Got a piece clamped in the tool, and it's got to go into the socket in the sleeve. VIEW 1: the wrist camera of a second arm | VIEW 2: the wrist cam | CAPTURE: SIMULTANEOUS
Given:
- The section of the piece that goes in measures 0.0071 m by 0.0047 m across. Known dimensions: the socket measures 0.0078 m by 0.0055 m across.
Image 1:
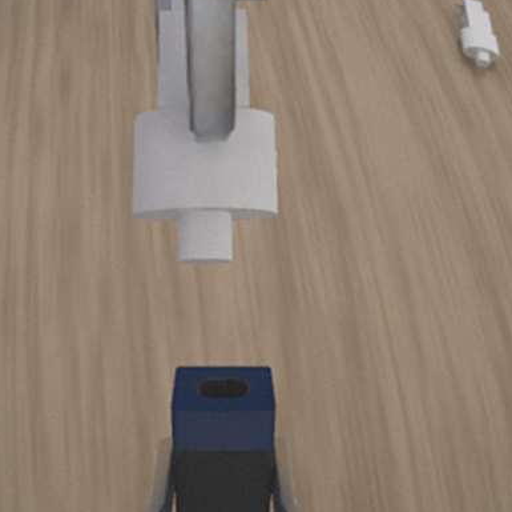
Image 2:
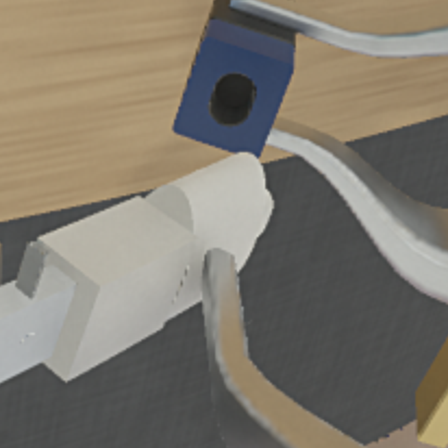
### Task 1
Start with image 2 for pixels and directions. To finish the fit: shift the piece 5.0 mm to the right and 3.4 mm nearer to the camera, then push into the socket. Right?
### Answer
No. That move goes the wrong way. Swing the piece's rear end 29° to the right and 6° further from the camera, pivoting on its tip. Move the piece 5.0 mm to the left and 3.4 mm nearer to the camera. Then push it straight in.
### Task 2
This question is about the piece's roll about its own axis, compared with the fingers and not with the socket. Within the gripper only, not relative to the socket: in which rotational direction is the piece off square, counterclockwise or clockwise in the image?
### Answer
Clockwise
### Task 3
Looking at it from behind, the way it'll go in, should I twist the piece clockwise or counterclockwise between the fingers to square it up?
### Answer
counterclockwise
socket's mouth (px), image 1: (223, 387)
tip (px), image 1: (205, 261)
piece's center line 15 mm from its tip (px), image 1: (204, 152)
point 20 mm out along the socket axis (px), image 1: (223, 265)
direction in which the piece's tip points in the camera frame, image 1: [0.00, 0.98, -0.19]
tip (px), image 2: (253, 209)
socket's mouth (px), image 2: (232, 99)
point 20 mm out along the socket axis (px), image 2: (218, 167)
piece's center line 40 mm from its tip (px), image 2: (15, 328)
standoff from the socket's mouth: 22.8 mm
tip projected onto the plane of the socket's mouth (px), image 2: (264, 127)
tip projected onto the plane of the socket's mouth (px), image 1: (207, 407)
